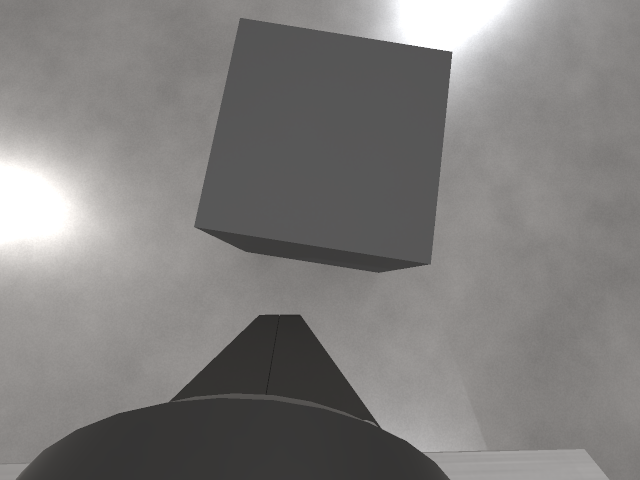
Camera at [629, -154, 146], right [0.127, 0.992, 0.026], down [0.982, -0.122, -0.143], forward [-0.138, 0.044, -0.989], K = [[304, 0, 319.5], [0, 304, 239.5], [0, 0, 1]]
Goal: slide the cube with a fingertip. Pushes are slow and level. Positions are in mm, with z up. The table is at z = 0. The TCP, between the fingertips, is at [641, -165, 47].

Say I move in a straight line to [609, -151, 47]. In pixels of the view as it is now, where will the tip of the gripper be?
[312, 220]

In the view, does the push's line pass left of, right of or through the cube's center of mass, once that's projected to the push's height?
Through it

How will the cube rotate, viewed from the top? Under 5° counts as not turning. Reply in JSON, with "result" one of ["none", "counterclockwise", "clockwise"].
{"result": "none"}

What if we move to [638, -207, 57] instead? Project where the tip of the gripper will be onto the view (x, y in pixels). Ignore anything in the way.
[126, 339]

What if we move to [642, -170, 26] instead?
[275, 321]
